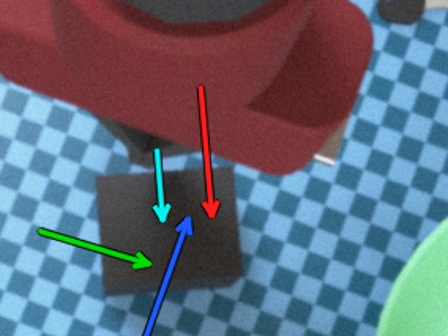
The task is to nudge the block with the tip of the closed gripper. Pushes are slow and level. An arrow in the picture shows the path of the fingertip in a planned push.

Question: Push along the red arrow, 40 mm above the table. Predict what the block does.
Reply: It slides, and turns clockwise by about 35° (seen from above).
